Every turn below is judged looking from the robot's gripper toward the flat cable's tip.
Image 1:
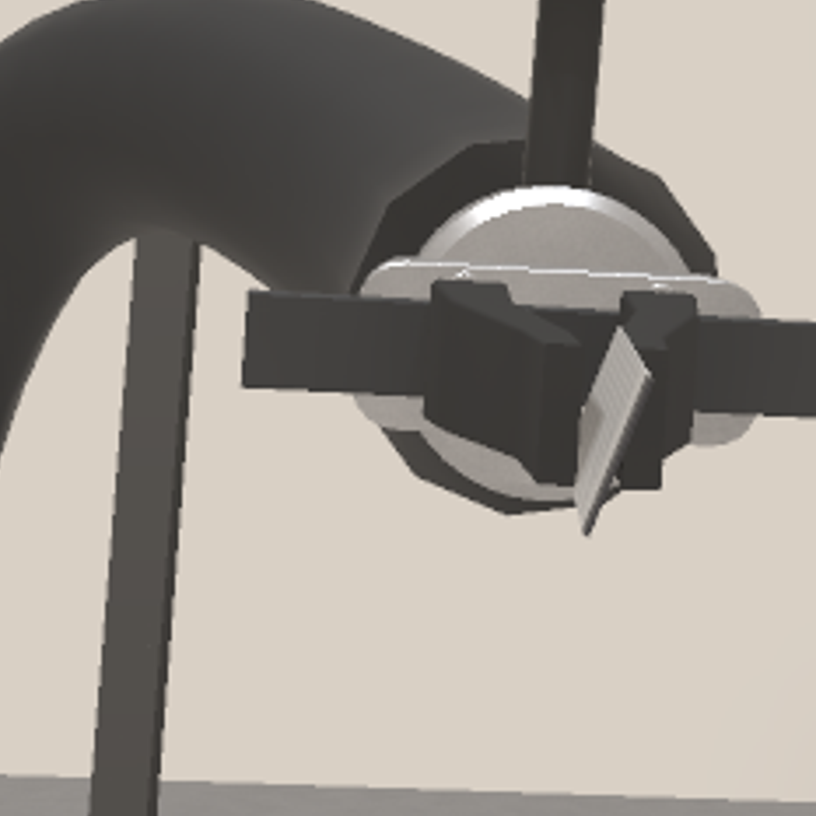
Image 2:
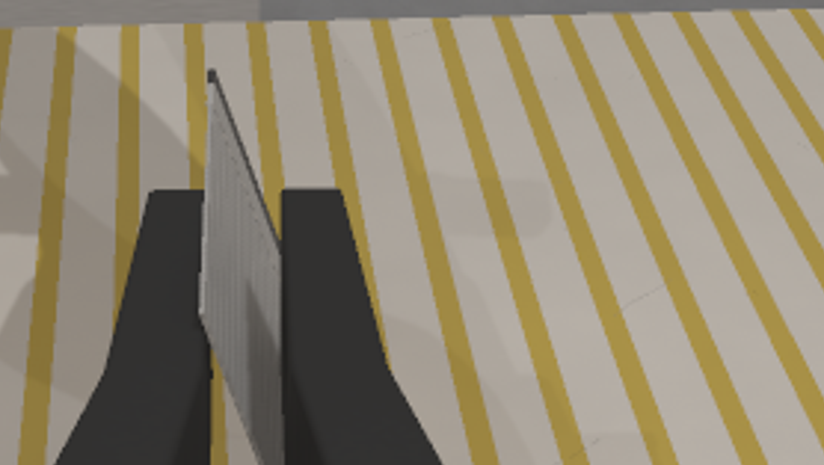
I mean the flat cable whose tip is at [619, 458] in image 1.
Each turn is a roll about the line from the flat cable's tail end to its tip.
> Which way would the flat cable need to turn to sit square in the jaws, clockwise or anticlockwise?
Clockwise
